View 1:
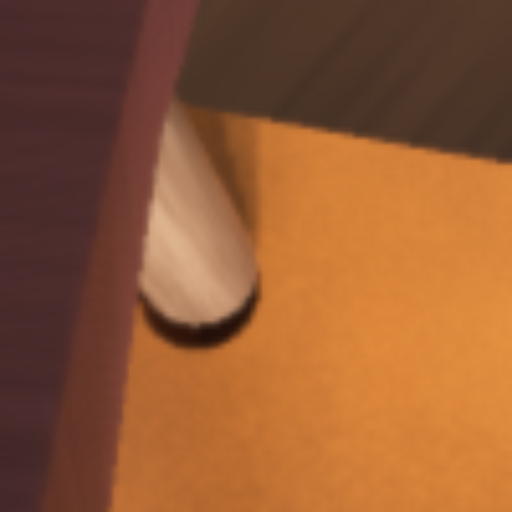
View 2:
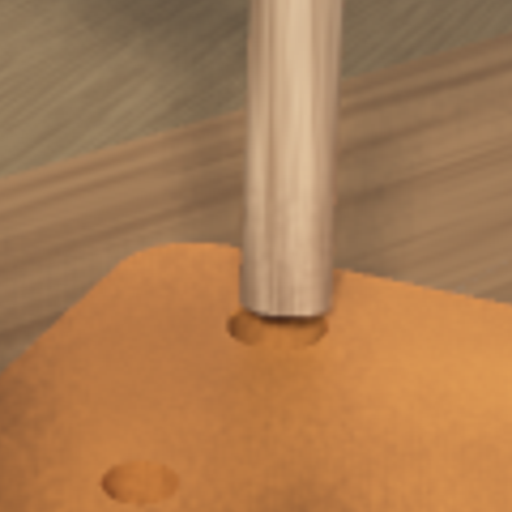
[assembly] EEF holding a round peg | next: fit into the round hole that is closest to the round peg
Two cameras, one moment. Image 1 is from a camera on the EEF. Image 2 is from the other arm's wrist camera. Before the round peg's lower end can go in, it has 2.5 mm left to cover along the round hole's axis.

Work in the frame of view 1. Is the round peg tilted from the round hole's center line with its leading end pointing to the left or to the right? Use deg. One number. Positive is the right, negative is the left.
2
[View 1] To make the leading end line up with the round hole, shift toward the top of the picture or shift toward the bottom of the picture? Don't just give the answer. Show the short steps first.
Leading end at [199, 267], round hole at [197, 285]
Gap along the axis ≈ 2.5 mm
Pushed straight in, it lands at [204, 272]
Its miss has a component of 13.9 px toward the top of the picture
Scale that way ≈ 10.16 px/mm
Offset = 13.9 / 10.16 = 1.4 mm
=> Down
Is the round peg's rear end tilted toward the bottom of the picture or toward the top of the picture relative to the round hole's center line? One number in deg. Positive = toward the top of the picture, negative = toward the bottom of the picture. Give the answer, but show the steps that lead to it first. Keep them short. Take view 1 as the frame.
Leading end at [199, 267]
10 mm back along its center line: [175, 228]
If it were straight, that would be at [176, 248]
The difference has a component of 20.9 px toward the top of the picture
At about 10.82 px/mm, that's 20.9 / 10.82 = 1.9 mm
Its rear end leans asin(1.9 / 10) = 11° that way, so its leading end points toward the bottom of the picture
=> 11
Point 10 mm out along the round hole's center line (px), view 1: [174, 267]
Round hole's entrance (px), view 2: [277, 324]
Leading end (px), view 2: [285, 302]
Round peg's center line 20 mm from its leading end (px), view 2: [291, 143]
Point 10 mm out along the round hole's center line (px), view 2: [279, 251]
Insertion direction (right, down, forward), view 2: [-0.02, 0.95, 0.33]
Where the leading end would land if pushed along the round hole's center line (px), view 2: [284, 320]
